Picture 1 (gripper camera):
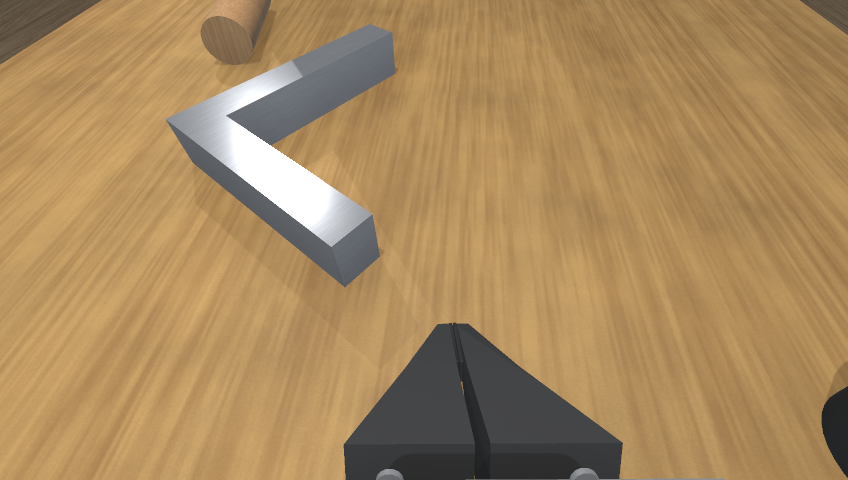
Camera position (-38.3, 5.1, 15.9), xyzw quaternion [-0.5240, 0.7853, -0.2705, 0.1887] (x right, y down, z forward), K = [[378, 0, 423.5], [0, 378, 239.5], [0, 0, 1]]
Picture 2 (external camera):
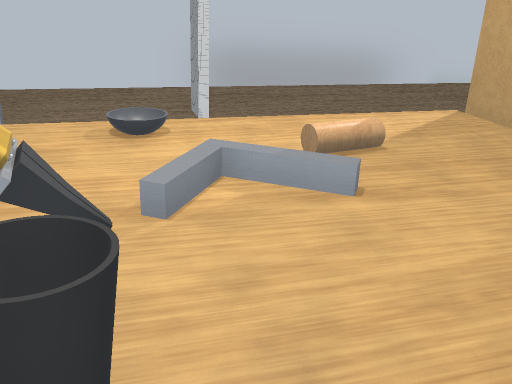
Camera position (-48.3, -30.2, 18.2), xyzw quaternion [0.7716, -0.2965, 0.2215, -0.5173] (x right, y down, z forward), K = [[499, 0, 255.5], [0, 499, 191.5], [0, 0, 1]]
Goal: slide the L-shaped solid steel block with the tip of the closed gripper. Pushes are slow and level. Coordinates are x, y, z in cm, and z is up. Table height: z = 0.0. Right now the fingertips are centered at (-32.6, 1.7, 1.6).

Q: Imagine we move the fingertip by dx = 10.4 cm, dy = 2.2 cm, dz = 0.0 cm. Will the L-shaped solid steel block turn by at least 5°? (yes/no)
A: no
